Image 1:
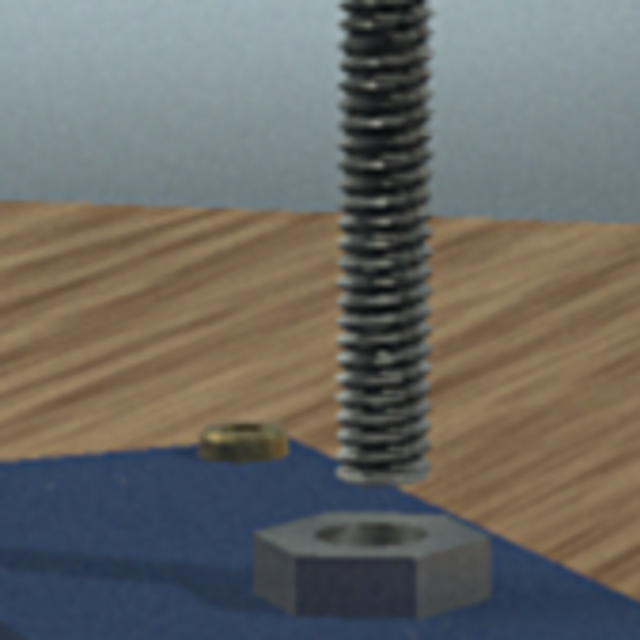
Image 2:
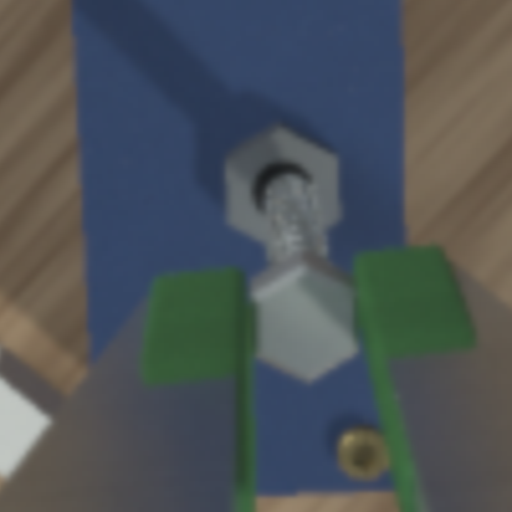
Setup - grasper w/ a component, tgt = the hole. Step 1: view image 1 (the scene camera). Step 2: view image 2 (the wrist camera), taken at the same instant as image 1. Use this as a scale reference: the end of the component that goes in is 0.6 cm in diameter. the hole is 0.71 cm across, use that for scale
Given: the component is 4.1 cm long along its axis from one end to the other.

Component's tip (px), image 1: [383, 478]
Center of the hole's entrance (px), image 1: [371, 534]
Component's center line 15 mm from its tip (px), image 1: [385, 234]
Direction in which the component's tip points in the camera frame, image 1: [0.04, 0.95, 0.31]
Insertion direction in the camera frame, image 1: [0.04, 0.95, 0.31]
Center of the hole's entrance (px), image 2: [282, 191]
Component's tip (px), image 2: [290, 199]
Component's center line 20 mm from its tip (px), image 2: [297, 253]
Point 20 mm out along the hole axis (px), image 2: [288, 243]
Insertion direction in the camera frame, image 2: [-0.04, -0.18, 0.98]
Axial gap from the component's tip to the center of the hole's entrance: 3.5 mm
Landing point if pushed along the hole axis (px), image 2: [289, 191]
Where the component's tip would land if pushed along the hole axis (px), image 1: [383, 533]
